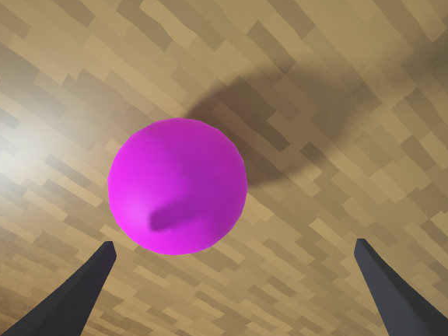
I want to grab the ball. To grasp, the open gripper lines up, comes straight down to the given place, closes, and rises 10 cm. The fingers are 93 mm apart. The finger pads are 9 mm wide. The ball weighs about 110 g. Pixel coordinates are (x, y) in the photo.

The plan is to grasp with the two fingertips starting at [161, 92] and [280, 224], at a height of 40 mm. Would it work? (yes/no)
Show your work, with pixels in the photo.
Way in: clear.
The fingers overlap it by 21 mm from their tips.
They only catch its edge, so the first finger pushes it aside.
Answer: no
